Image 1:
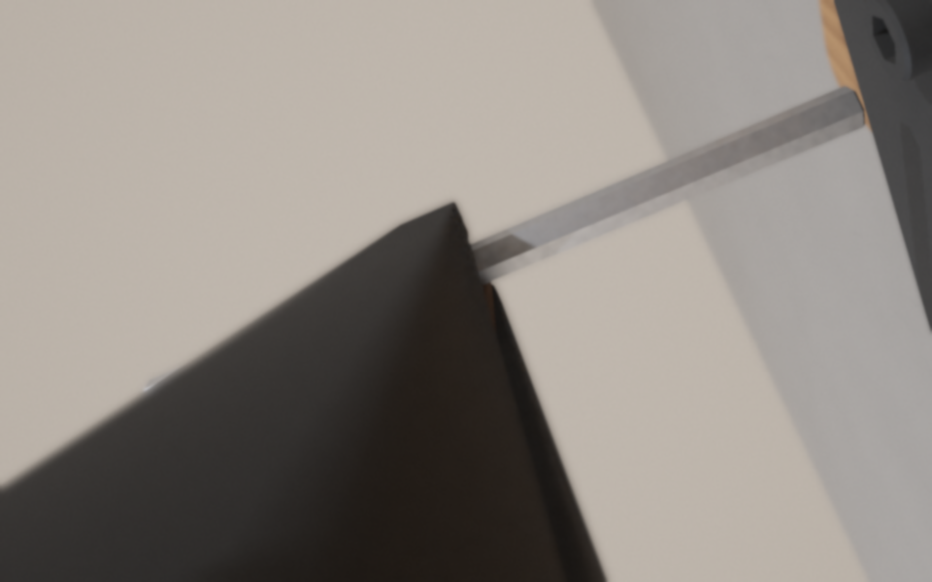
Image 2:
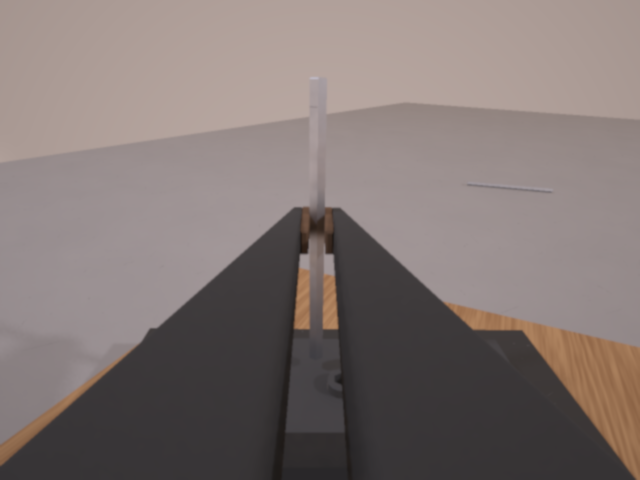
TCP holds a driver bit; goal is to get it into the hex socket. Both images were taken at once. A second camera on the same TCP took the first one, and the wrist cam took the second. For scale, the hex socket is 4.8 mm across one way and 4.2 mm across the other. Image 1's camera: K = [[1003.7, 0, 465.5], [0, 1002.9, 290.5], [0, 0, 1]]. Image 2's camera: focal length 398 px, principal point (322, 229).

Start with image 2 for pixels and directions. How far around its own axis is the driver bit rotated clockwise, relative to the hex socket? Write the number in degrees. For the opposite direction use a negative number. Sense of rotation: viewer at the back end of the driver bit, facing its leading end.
0
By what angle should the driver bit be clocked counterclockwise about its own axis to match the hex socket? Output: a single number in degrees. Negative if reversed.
0
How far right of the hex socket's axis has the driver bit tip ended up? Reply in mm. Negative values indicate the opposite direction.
-7.7
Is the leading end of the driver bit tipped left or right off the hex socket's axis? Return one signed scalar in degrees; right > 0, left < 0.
0
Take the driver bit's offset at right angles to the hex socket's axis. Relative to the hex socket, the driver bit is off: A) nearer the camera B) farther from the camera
B
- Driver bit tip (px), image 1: (856, 105)
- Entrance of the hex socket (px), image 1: (883, 40)
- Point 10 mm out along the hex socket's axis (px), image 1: (772, 87)
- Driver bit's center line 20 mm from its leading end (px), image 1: (661, 187)
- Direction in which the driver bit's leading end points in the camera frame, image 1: [0.91, -0.38, -0.15]
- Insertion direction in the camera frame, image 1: [0.91, -0.38, -0.15]
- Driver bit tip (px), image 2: (315, 355)
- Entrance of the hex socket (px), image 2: (341, 378)
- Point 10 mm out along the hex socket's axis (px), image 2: (343, 350)
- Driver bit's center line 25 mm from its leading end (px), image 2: (316, 283)
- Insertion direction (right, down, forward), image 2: [-0.01, 0.92, 0.39]
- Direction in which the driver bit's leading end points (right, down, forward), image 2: [-0.01, 0.92, 0.39]
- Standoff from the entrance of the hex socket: 1.4 mm
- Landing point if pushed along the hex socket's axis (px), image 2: (315, 359)
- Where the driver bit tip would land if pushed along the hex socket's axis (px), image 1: (871, 99)
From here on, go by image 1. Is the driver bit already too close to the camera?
No
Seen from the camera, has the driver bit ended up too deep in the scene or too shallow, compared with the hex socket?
Too deep
